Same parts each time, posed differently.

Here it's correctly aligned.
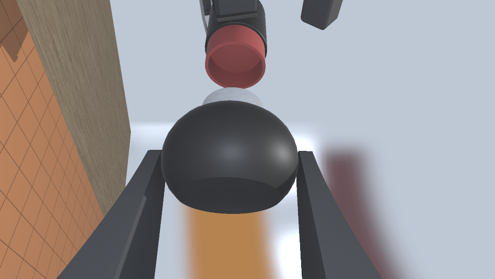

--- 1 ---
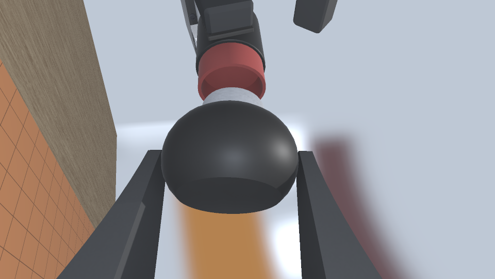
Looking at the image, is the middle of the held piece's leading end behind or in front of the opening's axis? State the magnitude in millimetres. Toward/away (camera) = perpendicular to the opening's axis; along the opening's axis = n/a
behind, 3.9 mm
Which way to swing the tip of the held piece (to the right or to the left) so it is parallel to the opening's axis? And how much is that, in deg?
left, 5 degrees
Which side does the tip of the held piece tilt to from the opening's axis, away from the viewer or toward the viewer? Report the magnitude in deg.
away, 1 degree
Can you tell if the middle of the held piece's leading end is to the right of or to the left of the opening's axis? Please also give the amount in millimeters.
right, 0.1 mm
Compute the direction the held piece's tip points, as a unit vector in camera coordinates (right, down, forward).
[0.01, -0.84, 0.54]
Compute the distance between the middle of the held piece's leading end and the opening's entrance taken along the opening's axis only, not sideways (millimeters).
8.5 mm

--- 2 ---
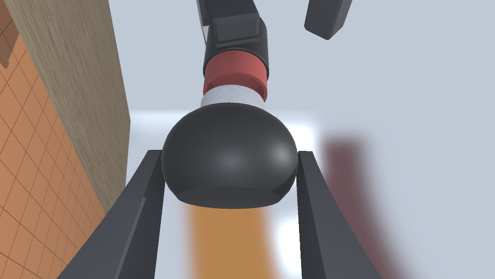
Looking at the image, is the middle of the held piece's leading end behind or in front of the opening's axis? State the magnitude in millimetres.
in front, 6.2 mm
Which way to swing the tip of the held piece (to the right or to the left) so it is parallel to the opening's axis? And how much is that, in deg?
0 degrees
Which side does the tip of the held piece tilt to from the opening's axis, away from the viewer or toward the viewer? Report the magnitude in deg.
toward, 4 degrees
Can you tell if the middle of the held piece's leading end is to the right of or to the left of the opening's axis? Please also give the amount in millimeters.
left, 1.0 mm
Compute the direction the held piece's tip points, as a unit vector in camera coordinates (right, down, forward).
[0.01, -0.90, 0.43]
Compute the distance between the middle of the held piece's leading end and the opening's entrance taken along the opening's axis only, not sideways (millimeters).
10.7 mm

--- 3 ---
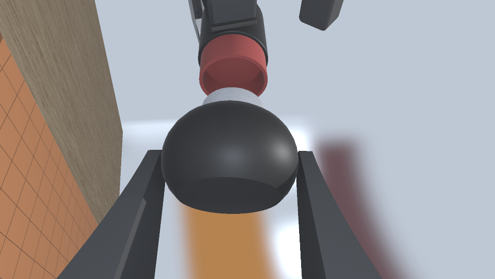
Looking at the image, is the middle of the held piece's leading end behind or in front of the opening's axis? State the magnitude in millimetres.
behind, 6.6 mm
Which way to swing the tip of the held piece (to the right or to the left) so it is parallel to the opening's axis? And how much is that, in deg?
left, 3 degrees
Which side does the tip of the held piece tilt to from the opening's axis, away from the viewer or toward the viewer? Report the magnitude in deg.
away, 1 degree
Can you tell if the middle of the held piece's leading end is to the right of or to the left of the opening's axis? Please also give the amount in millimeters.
left, 0.3 mm
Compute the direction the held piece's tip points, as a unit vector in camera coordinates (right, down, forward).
[0.01, -0.84, 0.54]
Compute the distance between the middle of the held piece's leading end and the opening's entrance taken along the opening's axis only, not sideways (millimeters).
11.2 mm

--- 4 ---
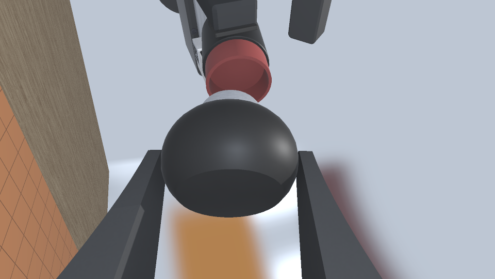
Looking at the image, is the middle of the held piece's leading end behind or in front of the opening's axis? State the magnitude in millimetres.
behind, 7.0 mm
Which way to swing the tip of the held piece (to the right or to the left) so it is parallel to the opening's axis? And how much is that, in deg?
left, 5 degrees
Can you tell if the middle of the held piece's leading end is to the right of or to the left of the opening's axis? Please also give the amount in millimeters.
left, 6.1 mm
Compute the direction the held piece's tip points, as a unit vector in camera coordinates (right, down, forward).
[-0.04, -0.78, 0.62]
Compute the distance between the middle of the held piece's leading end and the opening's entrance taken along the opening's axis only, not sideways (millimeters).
11.9 mm

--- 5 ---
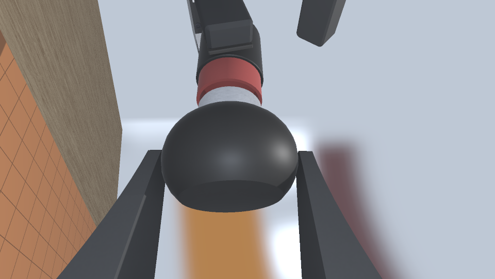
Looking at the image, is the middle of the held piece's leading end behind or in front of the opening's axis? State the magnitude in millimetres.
in front, 3.9 mm
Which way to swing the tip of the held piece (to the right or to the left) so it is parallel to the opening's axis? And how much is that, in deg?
right, 2 degrees
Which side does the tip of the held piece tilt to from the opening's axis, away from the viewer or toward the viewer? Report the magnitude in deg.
toward, 1 degree
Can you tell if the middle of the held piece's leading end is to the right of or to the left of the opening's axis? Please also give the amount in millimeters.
right, 0.2 mm
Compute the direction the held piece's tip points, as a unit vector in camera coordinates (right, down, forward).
[-0.05, -0.86, 0.51]
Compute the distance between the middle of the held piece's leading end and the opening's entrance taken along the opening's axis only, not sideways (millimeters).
6.1 mm

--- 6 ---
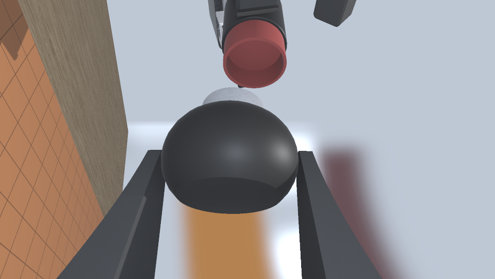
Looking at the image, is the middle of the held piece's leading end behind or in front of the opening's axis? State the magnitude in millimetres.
behind, 5.5 mm
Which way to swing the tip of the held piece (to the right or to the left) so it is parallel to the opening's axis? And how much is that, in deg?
0 degrees
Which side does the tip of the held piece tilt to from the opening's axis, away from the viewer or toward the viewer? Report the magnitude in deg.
0 degrees
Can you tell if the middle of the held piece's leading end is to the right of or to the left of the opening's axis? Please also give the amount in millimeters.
left, 11.0 mm
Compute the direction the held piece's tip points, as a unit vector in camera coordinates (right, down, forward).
[0.01, -0.84, 0.54]
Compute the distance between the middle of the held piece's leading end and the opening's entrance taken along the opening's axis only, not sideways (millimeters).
25.2 mm

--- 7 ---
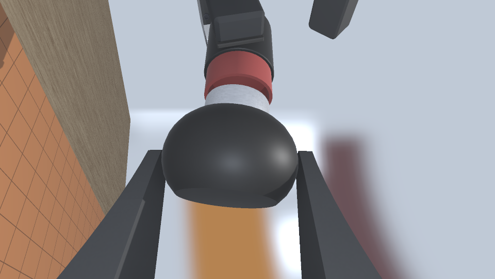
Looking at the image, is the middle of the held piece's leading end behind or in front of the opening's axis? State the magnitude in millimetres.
in front, 2.4 mm
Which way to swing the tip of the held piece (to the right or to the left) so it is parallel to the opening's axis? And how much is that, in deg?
left, 4 degrees
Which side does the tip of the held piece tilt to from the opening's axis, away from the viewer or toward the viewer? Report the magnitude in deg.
toward, 6 degrees
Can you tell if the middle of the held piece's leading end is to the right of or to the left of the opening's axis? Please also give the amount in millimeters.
left, 0.2 mm
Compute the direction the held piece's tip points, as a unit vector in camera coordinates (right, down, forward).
[0.08, -0.91, 0.40]
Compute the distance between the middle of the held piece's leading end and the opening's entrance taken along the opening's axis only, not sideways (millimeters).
4.7 mm
